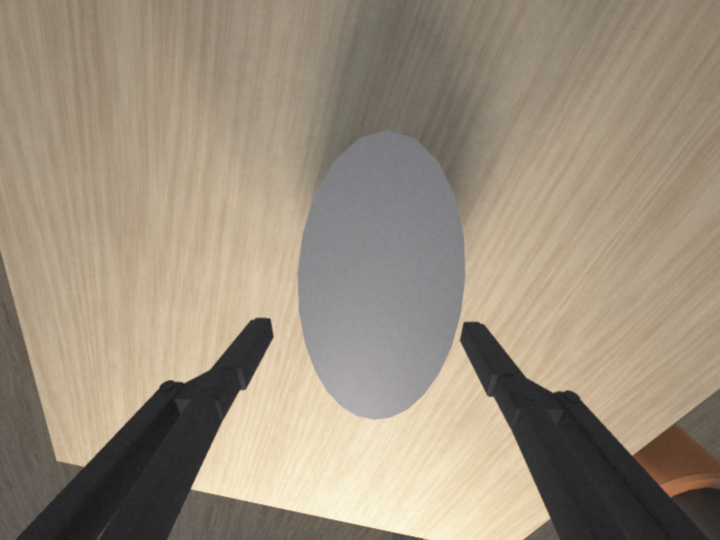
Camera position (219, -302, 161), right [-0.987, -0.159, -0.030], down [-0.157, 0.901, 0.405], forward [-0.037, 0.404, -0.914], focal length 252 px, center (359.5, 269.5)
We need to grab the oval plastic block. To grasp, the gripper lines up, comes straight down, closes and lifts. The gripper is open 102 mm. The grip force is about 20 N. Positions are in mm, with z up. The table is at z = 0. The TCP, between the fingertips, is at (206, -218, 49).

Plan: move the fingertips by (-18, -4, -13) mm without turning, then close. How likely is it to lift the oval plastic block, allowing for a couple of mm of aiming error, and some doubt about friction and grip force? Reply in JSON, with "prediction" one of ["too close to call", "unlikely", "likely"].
{"prediction": "unlikely"}

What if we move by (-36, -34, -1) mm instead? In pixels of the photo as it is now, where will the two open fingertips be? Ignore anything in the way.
(346, 283) and (553, 286)

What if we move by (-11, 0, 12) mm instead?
(287, 345) and (491, 350)

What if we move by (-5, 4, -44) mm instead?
(301, 294) and (445, 297)

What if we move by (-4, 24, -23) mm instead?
(289, 336) and (442, 340)

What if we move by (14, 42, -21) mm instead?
(262, 355) and (410, 358)

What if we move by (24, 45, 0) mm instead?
(231, 380) and (398, 384)

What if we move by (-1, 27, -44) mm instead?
(294, 320) and (431, 323)

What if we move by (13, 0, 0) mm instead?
(248, 324) and (437, 327)
